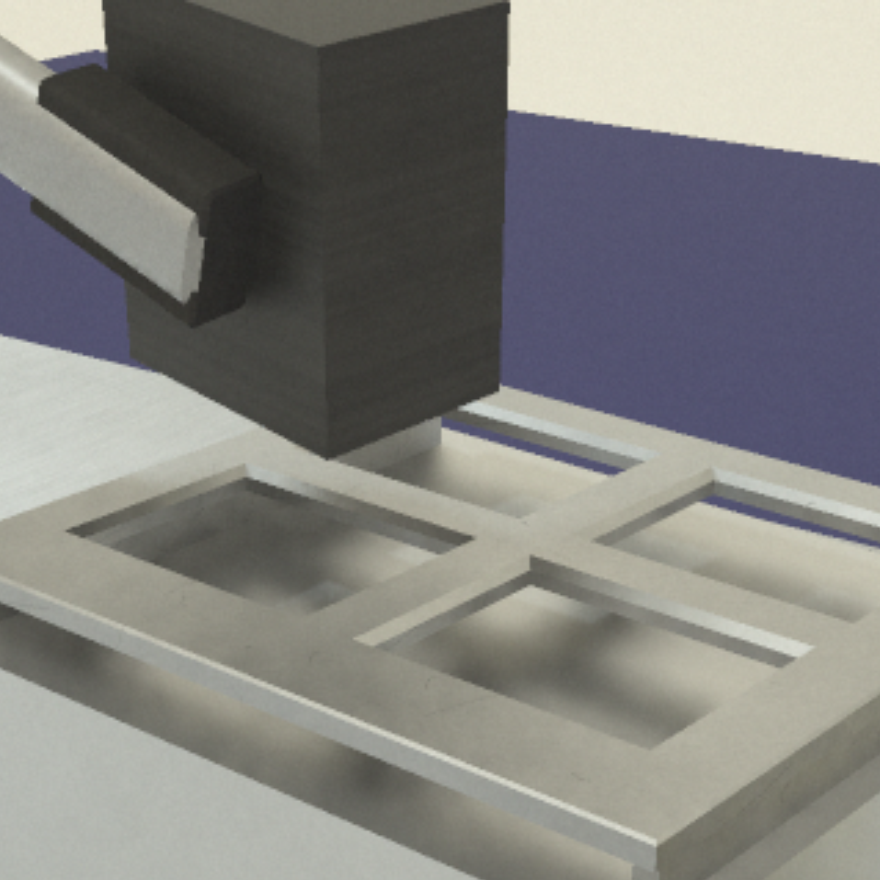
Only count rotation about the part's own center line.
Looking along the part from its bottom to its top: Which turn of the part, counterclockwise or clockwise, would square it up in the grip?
clockwise
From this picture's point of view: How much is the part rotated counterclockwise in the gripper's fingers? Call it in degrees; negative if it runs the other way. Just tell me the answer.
-6
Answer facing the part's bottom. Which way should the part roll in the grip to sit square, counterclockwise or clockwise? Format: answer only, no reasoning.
clockwise
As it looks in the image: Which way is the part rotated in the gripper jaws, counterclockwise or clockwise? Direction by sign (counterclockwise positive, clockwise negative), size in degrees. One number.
-6
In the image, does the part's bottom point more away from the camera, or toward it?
away
